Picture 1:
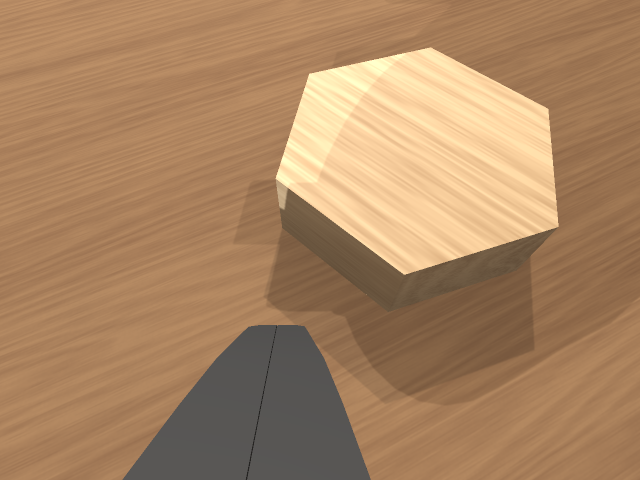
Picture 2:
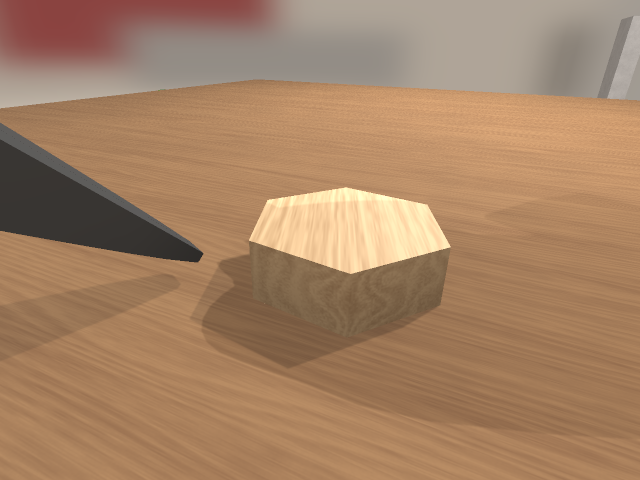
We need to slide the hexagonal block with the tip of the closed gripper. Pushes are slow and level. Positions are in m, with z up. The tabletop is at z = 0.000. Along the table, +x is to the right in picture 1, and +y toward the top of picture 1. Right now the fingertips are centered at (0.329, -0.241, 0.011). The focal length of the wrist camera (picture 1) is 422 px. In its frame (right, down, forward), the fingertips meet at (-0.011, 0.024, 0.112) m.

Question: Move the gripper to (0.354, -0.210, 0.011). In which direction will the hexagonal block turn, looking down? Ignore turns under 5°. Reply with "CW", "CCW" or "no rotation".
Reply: no rotation

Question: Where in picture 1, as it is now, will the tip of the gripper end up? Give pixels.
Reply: (364, 230)
